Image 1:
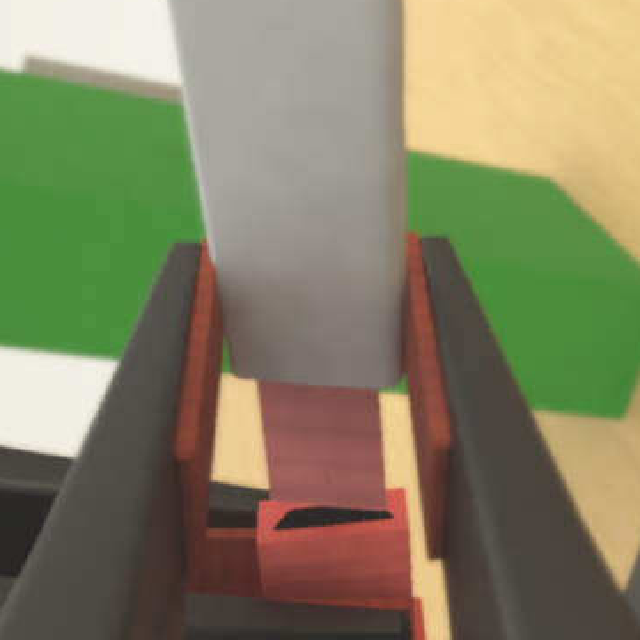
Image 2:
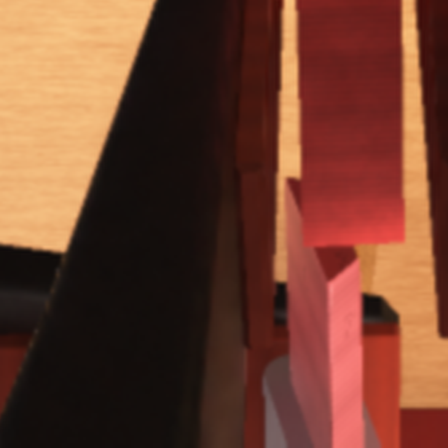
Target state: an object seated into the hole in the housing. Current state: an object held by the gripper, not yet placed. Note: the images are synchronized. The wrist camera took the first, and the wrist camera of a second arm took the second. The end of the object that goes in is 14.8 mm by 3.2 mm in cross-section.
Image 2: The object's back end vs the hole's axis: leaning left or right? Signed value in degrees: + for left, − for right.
0
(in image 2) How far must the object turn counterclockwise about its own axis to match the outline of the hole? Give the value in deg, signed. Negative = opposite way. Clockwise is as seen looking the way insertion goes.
14
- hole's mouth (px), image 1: (333, 514)
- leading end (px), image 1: (331, 497)
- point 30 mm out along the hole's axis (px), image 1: (315, 320)
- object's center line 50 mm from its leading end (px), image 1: (298, 138)
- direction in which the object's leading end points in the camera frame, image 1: [0.03, 0.90, 0.43]
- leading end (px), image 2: (323, 223)
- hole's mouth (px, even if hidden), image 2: (352, 168)
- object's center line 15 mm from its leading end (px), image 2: (327, 379)
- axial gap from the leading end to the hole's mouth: 5.0 mm
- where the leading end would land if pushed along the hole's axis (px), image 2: (322, 169)
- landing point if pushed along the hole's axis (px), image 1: (333, 528)
